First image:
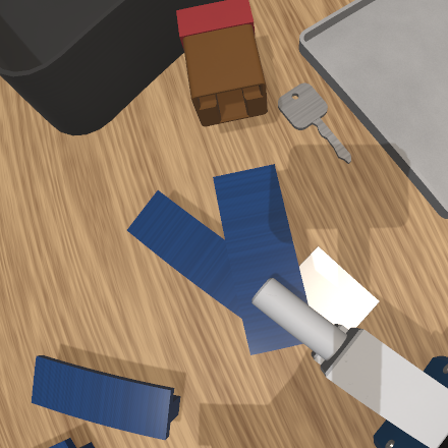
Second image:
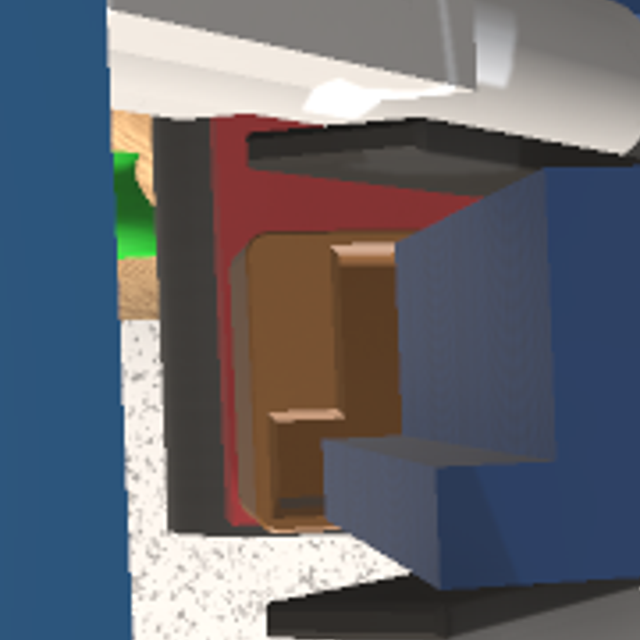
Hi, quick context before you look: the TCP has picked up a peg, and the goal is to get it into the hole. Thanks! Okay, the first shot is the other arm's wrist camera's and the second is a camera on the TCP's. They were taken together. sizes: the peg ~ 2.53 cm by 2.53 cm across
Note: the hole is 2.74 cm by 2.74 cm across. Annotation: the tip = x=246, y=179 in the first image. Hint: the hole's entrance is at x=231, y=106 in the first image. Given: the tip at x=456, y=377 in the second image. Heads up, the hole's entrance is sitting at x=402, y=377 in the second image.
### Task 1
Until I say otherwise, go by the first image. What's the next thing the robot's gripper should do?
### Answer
It's lined up and straight, so slide it straight in.
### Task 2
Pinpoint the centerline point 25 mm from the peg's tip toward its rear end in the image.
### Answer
x=258, y=236
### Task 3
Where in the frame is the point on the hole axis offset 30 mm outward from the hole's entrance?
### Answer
x=244, y=168
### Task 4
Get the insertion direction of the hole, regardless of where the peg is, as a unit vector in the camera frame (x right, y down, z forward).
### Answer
[-0.23, -0.91, 0.34]
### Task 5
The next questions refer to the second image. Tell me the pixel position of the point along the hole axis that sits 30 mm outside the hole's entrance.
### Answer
x=444, y=375
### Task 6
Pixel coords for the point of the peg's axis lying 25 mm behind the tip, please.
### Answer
x=503, y=375
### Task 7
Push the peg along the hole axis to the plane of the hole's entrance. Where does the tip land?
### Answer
x=406, y=379
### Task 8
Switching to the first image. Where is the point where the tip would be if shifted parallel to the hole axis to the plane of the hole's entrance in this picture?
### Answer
x=231, y=106
